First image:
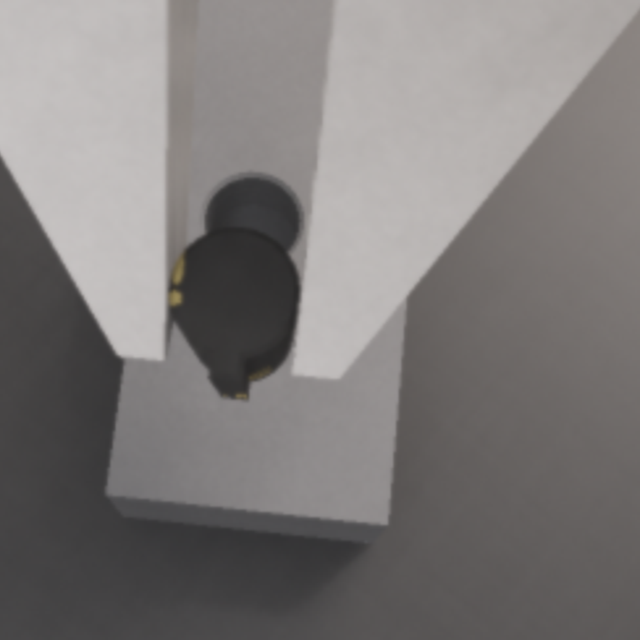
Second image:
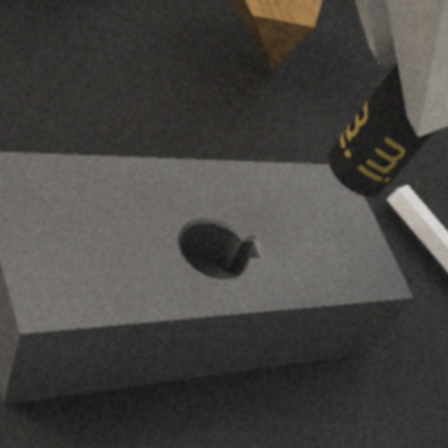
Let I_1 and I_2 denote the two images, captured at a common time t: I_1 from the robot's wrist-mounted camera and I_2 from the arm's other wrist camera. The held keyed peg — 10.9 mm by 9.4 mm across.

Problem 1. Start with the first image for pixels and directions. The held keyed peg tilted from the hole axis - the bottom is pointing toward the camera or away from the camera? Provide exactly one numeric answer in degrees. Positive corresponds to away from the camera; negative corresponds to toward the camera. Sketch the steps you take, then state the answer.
Bottom at (242,332)
20 mm back along its center line: (237,305)
If it were straight, that would be at (239,263)
The difference has a component of 40.1 px toward the camera
At about 12.53 px/mm, that's 40.1 / 12.53 = 3.2 mm
Its top leans asin(3.2 / 20) = 9° that way, so its bottom points away from the camera
Final answer: +9
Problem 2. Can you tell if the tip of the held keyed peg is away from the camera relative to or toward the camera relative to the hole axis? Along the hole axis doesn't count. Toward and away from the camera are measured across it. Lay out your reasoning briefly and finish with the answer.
The first image: bottom at (242,332), hole at (252,220)
The second image: bottom at (353,173), hole at (216,248)
Let g be the gap along the axis, d the offset away from the first image's camera, and s the offset to the right in the first image
s ≈ -1.2 mm
In the first image it looks -10.2 mm out along the axis: 0.34 g + 0.94 d + 0.01 s = -10.2
In the second image it looks 18.5 mm out along the axis: 0.68 g - 0.52 d + 0.51 s = 18.5
Solving: g = 15.5 mm, d = -16.5 mm
Final answer: Toward
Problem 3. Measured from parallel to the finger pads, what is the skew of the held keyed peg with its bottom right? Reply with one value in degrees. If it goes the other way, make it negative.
0
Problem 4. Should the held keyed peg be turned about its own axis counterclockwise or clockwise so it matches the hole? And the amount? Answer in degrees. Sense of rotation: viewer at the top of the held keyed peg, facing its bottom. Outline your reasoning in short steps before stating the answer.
Across its bottom, its midline runs from (196,327) to (288,337)
Matched to the hole, that would run from (196,327) to (288,337)
So it's rolled about 0°
Final answer: 0°
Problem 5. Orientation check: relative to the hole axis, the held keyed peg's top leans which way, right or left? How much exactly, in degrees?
Left, 1°
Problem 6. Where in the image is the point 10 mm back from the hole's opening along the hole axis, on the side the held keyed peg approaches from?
(251,185)
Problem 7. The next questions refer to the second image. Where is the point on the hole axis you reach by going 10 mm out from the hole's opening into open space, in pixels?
(239,203)
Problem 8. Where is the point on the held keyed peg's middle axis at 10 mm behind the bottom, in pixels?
(394,124)
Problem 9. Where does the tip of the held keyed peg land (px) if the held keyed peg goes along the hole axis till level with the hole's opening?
(312,239)
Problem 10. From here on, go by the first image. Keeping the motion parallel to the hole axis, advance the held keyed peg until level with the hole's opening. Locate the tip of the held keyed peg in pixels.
(244,371)
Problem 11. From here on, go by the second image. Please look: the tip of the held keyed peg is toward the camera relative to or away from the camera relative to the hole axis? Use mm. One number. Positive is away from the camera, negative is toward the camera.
+11.7
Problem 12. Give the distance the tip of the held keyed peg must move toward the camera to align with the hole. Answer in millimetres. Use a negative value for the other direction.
+11.7
